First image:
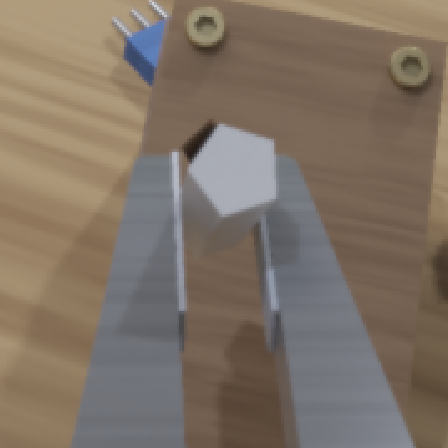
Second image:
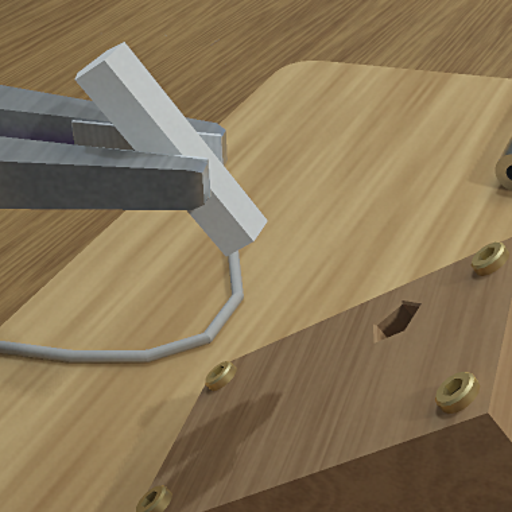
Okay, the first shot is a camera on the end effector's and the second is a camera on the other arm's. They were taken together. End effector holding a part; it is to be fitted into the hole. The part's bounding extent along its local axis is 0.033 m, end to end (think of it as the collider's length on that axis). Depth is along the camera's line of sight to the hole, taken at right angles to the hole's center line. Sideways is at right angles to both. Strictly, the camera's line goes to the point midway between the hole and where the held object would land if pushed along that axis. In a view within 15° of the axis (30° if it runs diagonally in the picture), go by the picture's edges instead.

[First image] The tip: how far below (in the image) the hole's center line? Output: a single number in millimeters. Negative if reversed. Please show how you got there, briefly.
Tip at (207, 223), hole at (215, 155)
Gap along the axis ≈ 24.6 mm
Pushed straight in, it lands at (195, 242)
Its miss has a component of 87.2 px toward the bottom of the picture
Scale that way ≈ 6.91 px/mm
Offset = 87.2 / 6.91 = 12.6 mm
Answer: 12.6
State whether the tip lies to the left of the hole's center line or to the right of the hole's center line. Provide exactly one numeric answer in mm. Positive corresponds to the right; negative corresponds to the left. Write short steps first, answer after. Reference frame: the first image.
Tip at (207, 223), hole at (215, 155)
Gap along the axis ≈ 24.6 mm
Pushed straight in, it lands at (195, 242)
Its miss has a component of 21.5 px to the left
Scale that way ≈ 6.81 px/mm
Offset = 21.5 / 6.81 = 3.2 mm
Answer: -3.2
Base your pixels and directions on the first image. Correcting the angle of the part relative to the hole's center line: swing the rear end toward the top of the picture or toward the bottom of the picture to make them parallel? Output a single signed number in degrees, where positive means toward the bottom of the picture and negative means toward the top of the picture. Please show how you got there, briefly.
Tip at (207, 223)
30 mm back along its center line: (232, 175)
If it were straight, that would be at (229, 187)
The difference has a component of 12.1 px toward the top of the picture
At about 10.19 px/mm, that's 12.1 / 10.19 = 1.2 mm
Its rear end leans asin(1.2 / 30) = 2° that way, so its tip points toward the bottom of the picture
Answer: 2
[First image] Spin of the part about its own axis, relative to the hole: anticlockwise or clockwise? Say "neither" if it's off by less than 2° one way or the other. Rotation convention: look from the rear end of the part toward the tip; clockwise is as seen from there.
anticlockwise
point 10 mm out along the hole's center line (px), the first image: (220, 143)
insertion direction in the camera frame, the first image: [-0.02, 0.33, 0.94]
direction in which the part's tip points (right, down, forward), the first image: [-0.03, 0.37, 0.93]
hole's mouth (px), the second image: (394, 320)
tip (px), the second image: (244, 237)
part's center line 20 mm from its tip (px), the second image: (160, 136)
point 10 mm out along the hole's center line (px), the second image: (359, 277)
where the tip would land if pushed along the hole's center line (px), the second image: (336, 342)
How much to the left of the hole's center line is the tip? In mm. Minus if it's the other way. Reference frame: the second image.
10.0
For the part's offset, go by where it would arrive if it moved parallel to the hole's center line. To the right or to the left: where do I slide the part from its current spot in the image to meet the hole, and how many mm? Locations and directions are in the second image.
To the right, 10.0 mm
